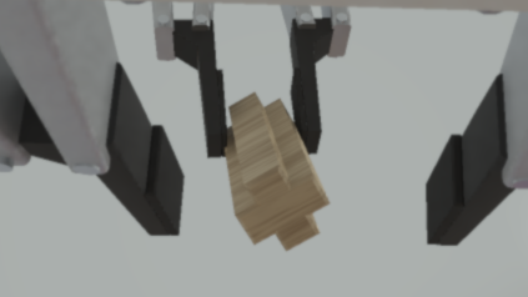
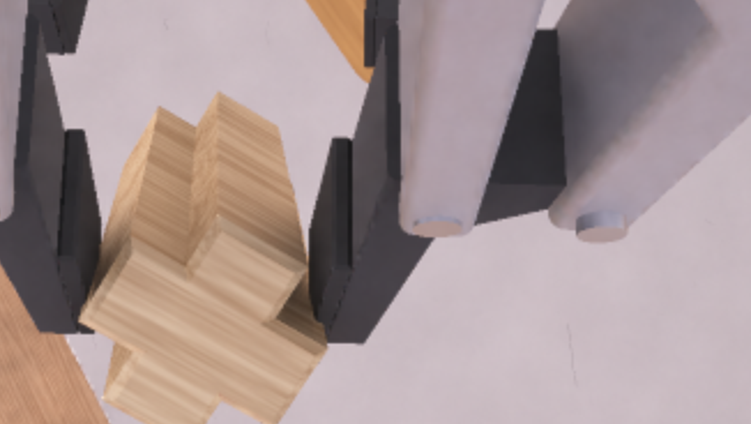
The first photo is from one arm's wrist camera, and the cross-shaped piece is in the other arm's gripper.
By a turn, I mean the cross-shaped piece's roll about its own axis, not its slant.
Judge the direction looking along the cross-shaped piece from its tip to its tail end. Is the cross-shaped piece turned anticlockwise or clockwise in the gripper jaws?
Anticlockwise
